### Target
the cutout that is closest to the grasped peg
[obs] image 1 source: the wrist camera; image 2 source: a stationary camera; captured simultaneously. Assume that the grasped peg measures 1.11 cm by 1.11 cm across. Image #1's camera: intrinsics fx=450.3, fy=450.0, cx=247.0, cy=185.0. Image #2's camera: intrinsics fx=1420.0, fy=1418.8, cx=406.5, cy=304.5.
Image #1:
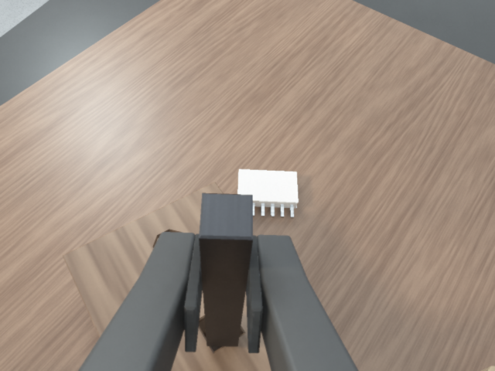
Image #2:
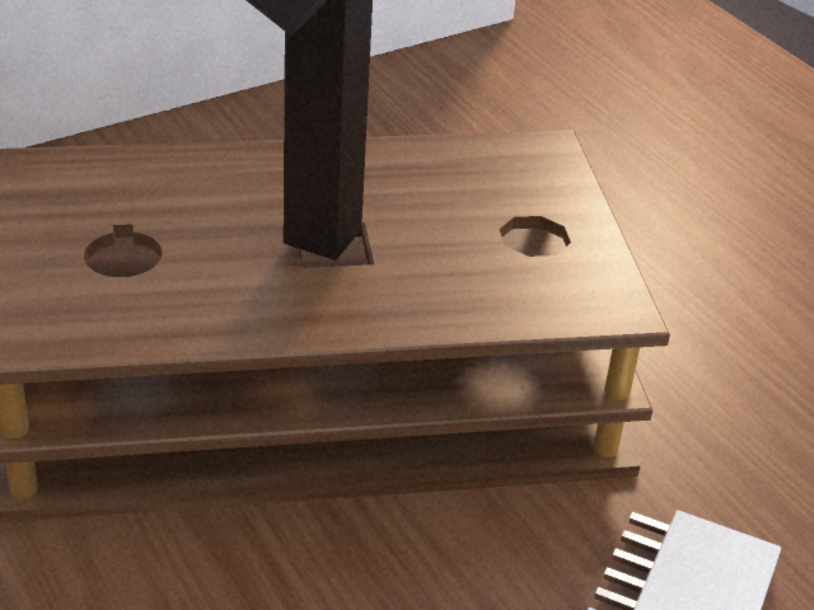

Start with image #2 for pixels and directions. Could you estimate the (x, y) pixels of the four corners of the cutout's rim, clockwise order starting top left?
[297, 227], [362, 224], [371, 262], [304, 266]
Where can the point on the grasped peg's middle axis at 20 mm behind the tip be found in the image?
[325, 149]
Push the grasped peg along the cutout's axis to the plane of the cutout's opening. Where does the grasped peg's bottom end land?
[322, 244]
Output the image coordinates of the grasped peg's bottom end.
[322, 238]
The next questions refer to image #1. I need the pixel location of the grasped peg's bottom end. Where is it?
[222, 331]
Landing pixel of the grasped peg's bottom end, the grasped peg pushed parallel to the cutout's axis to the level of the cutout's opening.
[222, 332]
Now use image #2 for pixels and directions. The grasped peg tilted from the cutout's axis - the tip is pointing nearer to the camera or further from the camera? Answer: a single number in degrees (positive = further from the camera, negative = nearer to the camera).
0
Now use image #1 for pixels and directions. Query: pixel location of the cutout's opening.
[220, 327]
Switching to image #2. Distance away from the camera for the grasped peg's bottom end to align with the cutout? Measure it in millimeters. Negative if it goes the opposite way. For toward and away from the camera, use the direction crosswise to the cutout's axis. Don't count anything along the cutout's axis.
0.2
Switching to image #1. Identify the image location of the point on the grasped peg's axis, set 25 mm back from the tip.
[223, 308]
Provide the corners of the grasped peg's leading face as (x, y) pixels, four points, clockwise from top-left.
[209, 317], [237, 317], [236, 345], [208, 345]
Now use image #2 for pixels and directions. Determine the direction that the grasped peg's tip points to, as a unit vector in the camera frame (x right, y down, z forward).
[-0.06, 0.78, 0.62]
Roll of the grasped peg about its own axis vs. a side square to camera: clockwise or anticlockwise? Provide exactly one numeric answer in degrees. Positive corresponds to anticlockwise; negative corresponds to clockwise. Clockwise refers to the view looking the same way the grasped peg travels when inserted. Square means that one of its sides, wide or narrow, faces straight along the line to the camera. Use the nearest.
-26
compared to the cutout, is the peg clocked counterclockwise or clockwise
clockwise
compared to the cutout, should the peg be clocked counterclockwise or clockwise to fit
counterclockwise
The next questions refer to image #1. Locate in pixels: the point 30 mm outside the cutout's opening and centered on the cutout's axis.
[220, 298]
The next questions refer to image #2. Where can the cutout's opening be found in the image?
[333, 244]
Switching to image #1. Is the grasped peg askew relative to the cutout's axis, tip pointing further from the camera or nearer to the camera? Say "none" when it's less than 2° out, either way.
none
